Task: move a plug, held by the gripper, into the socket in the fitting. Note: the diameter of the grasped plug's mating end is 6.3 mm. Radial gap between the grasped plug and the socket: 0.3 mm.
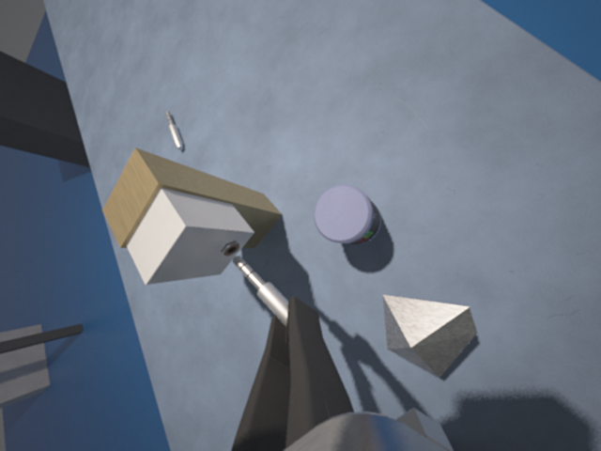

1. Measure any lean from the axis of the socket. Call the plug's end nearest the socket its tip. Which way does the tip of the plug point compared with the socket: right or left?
Left
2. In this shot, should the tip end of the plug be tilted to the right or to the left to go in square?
It should be tilted to the right.
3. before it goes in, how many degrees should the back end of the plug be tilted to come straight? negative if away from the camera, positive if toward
-3°
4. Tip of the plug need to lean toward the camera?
Yes
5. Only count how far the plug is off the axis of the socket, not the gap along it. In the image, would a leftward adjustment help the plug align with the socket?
No
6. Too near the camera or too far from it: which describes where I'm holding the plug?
Too near the camera.
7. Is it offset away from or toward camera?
Toward
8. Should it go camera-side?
No.
